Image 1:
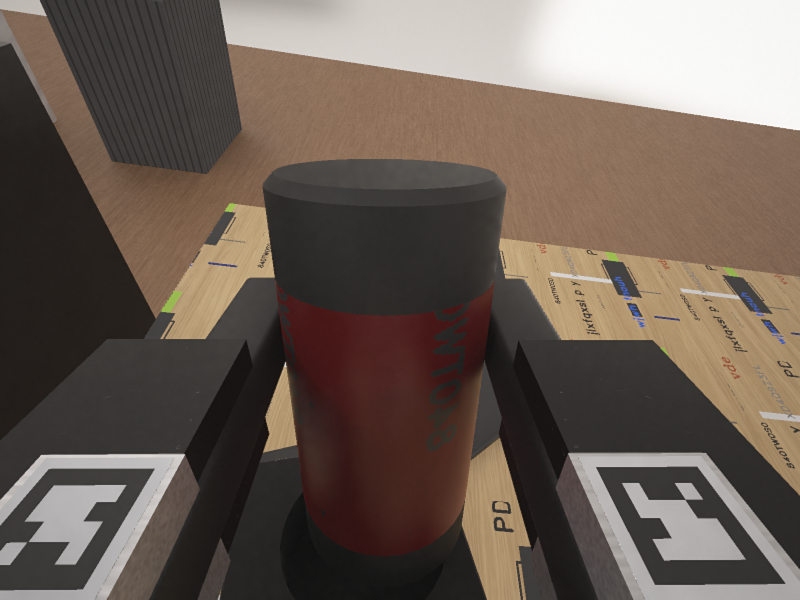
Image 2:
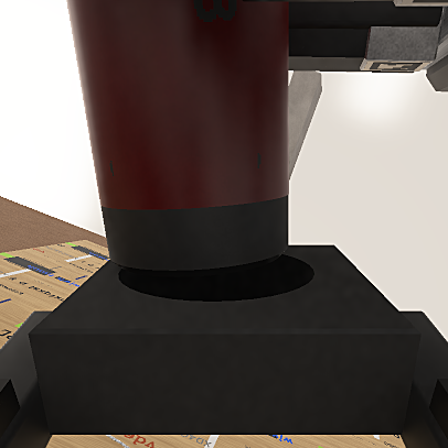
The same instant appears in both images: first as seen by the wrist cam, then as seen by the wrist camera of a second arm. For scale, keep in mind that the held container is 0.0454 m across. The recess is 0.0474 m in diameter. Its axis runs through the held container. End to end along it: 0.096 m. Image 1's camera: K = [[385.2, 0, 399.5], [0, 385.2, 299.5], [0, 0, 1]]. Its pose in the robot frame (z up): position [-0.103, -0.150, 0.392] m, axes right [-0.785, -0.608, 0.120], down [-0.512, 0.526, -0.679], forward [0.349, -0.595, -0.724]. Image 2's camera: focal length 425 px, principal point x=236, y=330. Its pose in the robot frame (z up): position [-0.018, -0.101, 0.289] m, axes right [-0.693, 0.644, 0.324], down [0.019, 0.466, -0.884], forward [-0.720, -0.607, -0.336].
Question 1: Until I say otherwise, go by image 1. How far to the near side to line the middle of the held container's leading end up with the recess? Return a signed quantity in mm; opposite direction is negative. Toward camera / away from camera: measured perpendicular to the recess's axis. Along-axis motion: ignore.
+5.2

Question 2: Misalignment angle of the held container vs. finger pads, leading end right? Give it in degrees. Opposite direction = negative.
0

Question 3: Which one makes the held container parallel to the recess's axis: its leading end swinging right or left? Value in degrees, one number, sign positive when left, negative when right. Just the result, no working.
0

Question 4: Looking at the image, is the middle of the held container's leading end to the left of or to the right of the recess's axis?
right

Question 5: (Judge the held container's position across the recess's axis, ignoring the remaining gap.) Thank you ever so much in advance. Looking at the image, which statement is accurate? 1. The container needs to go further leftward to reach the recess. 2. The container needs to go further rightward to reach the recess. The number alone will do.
1

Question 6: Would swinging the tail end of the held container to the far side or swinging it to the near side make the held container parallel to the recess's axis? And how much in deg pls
3° to the near side
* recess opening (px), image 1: x=365, y=530
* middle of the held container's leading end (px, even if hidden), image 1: x=385, y=507
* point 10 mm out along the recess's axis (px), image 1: x=364, y=508
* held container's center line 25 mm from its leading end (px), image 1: x=385, y=445
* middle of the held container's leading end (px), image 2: x=200, y=255
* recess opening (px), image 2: x=217, y=269
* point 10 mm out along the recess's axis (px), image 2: x=216, y=228
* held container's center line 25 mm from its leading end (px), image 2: x=192, y=150
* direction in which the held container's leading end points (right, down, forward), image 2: [0.05, 0.92, 0.39]
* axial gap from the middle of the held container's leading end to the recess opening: 1.9 mm
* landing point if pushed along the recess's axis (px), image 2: x=201, y=262
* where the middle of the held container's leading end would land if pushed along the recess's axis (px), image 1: x=385, y=511

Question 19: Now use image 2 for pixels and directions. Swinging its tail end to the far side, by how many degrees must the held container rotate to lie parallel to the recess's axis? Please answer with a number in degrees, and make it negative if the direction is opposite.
-1

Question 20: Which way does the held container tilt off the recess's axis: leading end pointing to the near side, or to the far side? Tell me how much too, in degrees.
1° to the near side
